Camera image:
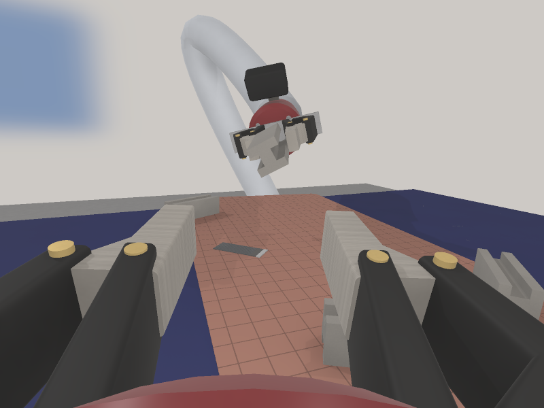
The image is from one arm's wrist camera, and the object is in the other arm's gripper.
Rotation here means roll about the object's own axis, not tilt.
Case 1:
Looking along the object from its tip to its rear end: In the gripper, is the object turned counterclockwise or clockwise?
counterclockwise
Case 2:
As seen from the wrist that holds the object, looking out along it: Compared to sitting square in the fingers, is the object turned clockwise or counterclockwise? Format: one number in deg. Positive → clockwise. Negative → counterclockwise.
14
